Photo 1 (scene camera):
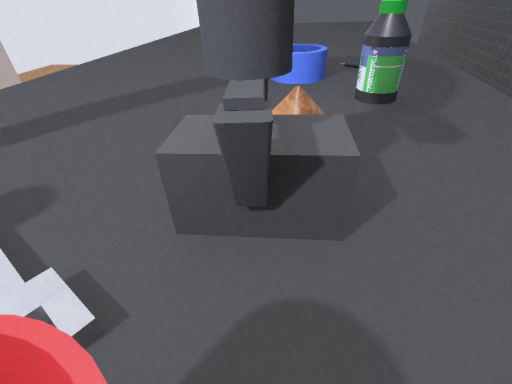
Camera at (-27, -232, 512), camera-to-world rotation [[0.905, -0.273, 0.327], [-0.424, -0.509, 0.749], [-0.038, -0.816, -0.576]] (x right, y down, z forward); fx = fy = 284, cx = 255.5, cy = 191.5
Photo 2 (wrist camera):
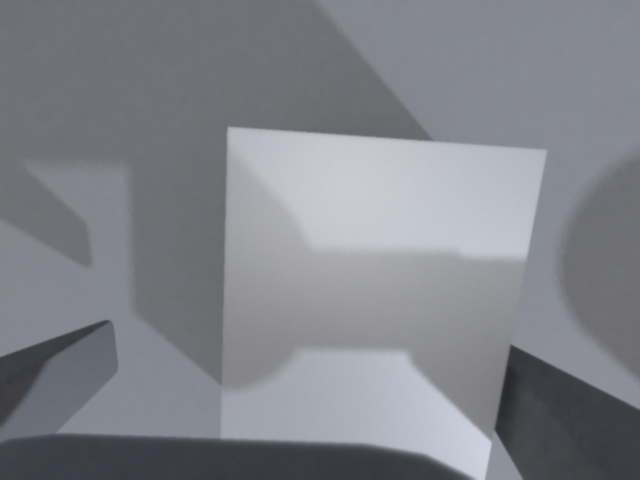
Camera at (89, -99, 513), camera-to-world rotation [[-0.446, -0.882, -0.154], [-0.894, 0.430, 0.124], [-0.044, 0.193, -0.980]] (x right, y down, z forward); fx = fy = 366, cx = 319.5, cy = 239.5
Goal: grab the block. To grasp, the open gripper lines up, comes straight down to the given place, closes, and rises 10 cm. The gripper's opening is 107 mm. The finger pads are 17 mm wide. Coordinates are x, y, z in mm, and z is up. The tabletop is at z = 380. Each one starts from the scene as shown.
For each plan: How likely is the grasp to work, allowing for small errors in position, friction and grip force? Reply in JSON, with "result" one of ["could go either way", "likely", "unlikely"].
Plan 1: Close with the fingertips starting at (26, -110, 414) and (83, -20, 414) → {"result": "likely"}
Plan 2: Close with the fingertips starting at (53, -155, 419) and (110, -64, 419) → {"result": "likely"}
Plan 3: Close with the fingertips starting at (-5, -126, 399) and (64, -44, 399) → {"result": "likely"}
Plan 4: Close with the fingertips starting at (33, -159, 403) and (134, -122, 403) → {"result": "unlikely"}
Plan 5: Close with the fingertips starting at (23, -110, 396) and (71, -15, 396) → {"result": "likely"}
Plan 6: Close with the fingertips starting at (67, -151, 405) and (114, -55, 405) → {"result": "likely"}
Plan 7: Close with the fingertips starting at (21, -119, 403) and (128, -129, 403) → {"result": "unlikely"}
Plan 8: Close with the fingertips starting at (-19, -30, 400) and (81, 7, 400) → {"result": "unlikely"}
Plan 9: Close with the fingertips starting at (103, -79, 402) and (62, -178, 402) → {"result": "unlikely"}
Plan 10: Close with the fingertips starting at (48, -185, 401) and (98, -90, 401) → {"result": "unlikely"}
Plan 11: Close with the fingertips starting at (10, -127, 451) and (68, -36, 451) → {"result": "unlikely"}
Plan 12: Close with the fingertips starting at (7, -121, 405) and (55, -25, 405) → {"result": "likely"}
